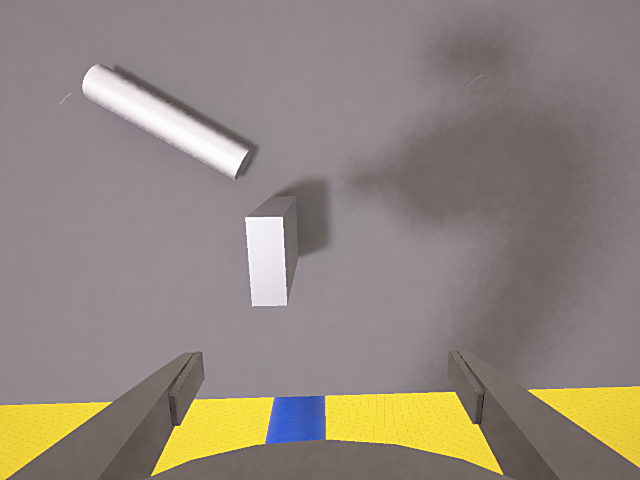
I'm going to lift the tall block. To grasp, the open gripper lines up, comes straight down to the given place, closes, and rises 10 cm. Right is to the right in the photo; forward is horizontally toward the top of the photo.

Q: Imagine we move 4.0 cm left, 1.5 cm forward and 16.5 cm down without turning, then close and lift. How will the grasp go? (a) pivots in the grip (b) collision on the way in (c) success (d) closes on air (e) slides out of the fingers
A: c

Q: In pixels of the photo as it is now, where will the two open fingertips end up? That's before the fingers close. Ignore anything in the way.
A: (219, 226) and (326, 225)

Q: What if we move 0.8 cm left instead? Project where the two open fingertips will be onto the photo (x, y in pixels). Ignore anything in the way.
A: (181, 364) and (424, 363)

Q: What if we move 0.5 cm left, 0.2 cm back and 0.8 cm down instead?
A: (197, 356) and (425, 355)

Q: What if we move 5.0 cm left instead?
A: (60, 364) and (302, 362)

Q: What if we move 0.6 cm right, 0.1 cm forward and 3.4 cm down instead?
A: (241, 317) and (434, 316)

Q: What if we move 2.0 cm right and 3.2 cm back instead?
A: (265, 443) and (495, 442)

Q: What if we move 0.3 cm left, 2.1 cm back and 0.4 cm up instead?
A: (196, 425) and (438, 424)

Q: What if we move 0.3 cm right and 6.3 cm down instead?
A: (248, 295) and (411, 293)

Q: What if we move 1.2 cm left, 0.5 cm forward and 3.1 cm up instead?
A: (117, 415) and (443, 414)
